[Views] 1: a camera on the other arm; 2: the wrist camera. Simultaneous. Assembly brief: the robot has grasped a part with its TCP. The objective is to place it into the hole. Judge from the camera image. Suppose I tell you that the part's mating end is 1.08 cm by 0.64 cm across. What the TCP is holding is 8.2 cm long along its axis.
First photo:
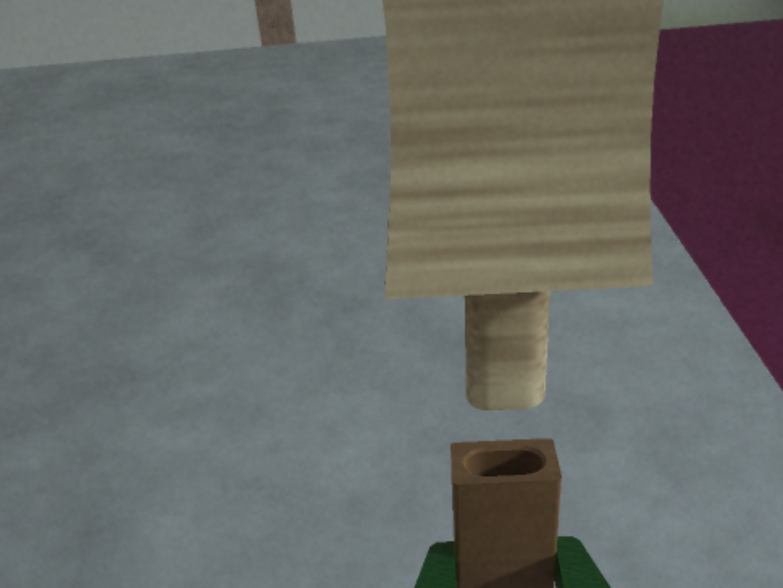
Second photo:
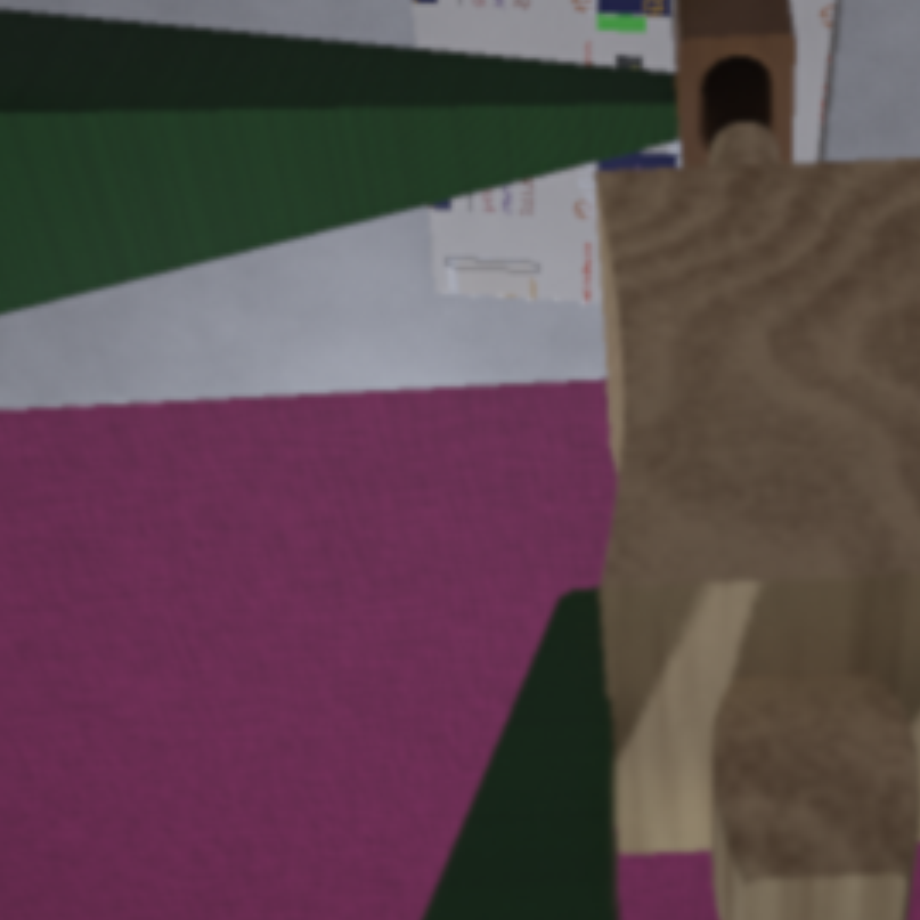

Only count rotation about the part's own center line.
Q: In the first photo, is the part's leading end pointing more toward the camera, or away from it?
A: Away
